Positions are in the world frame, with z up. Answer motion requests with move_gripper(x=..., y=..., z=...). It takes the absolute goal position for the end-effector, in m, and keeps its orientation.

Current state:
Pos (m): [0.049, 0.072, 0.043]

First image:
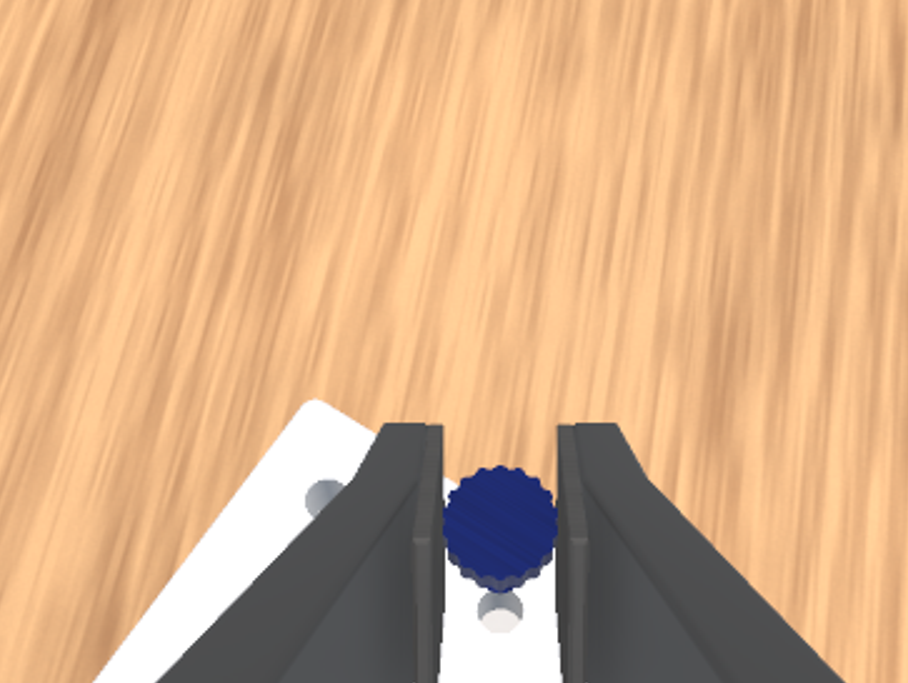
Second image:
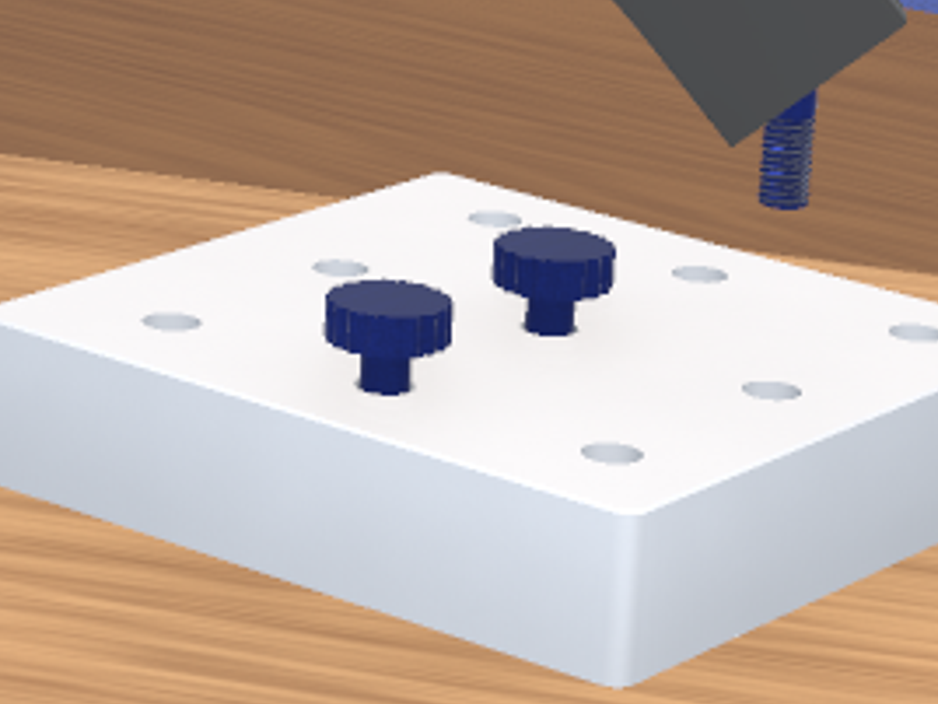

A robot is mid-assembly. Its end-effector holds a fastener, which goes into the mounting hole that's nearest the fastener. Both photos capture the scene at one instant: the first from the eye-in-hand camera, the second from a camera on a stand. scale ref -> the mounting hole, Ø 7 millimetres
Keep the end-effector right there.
move_gripper(x=0.049, y=0.072, z=0.043)
